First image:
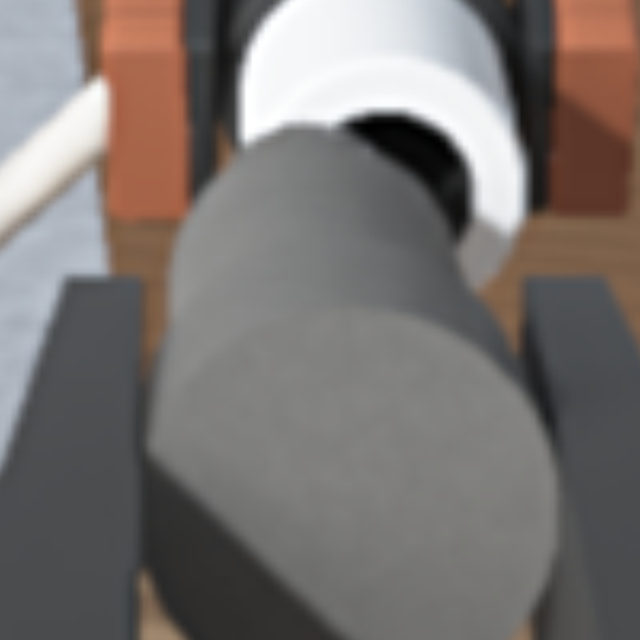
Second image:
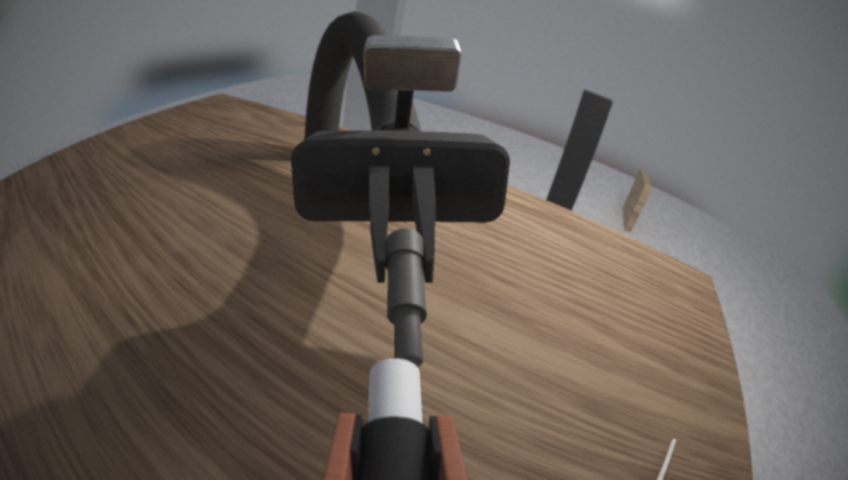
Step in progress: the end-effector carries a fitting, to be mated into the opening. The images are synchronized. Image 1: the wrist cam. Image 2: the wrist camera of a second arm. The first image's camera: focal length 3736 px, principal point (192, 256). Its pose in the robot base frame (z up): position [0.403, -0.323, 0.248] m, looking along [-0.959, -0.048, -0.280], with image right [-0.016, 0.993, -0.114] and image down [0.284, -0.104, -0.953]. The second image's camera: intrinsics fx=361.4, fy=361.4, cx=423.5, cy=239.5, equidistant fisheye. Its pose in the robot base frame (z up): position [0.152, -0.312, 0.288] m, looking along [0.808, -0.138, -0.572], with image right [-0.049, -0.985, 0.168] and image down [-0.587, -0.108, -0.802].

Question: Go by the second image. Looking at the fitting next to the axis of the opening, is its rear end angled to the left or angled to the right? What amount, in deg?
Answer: 1° left
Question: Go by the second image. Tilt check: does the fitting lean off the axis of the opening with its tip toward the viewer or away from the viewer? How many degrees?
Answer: 6° away
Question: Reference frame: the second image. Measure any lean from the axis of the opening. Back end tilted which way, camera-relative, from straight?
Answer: Toward the camera.
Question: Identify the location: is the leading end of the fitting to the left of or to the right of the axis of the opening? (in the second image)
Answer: right
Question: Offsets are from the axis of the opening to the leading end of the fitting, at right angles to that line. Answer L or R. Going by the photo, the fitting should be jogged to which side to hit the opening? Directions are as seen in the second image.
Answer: L
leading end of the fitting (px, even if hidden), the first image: (303, 203)
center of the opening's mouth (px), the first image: (385, 196)
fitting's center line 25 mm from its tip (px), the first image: (319, 315)
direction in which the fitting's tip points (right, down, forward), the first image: [0.00, -0.22, 0.98]
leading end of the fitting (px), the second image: (408, 362)
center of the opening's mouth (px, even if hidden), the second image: (394, 372)
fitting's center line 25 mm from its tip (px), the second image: (406, 301)
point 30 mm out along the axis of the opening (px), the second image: (394, 304)
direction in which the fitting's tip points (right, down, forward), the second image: [0.06, 0.64, -0.76]
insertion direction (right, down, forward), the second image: [0.05, 0.56, -0.83]
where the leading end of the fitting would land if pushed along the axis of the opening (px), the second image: (409, 371)
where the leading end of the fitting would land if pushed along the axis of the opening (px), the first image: (302, 183)
